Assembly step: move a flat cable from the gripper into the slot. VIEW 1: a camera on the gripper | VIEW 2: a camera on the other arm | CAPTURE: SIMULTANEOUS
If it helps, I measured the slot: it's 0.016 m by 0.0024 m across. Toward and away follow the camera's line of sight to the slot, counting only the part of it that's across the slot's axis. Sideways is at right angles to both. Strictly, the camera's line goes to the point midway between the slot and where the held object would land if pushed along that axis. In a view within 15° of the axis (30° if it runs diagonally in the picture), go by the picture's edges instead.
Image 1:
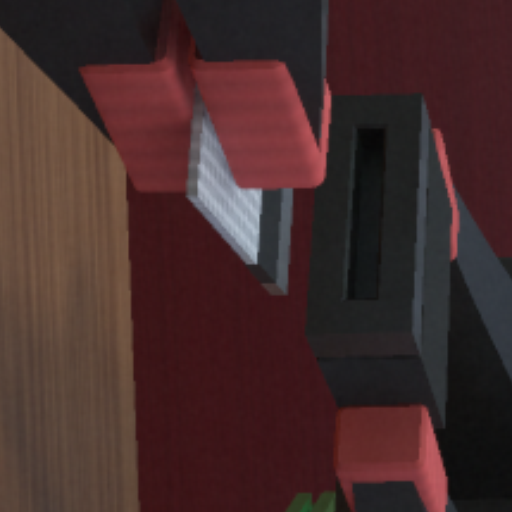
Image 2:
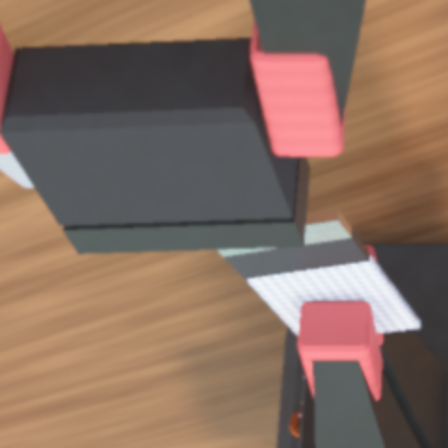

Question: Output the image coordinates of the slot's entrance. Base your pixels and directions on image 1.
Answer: (365, 210)
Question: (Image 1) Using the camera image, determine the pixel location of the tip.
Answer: (285, 204)
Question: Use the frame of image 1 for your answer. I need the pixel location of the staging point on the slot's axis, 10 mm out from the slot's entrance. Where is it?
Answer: (346, 155)
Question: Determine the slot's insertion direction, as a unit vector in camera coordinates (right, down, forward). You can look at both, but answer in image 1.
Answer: [0.04, 0.49, 0.87]
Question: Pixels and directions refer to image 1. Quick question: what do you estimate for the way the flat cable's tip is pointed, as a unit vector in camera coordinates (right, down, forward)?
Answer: [0.04, 0.32, 0.95]
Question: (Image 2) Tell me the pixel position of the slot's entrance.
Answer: (195, 210)
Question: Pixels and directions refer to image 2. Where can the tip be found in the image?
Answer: (272, 225)
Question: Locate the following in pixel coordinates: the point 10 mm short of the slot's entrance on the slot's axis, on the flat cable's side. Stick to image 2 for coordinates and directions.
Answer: (218, 256)
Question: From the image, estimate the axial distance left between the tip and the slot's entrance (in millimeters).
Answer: 11.7 mm
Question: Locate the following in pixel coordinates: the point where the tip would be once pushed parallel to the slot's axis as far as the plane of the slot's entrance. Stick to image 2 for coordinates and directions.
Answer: (249, 170)
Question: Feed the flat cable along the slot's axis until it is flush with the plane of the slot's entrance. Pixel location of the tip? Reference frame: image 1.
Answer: (310, 266)
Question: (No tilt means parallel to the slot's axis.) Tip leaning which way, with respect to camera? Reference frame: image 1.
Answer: Away from the camera.
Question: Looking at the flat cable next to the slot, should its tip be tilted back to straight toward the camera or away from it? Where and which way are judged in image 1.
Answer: Its tip should be tilted back toward the camera.
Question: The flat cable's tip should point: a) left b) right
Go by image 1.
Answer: a
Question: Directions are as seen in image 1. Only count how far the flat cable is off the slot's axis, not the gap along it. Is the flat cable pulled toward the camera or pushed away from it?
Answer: pulled
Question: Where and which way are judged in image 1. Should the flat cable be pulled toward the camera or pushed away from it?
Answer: pushed
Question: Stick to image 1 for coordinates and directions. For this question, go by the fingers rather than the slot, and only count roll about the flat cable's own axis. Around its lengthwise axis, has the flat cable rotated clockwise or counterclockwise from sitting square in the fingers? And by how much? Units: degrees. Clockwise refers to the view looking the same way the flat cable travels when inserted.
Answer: clockwise, 1.4 deg
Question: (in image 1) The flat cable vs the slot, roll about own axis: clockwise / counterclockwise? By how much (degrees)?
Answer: clockwise, 1.5 deg
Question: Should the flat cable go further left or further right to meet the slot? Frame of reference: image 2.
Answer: left
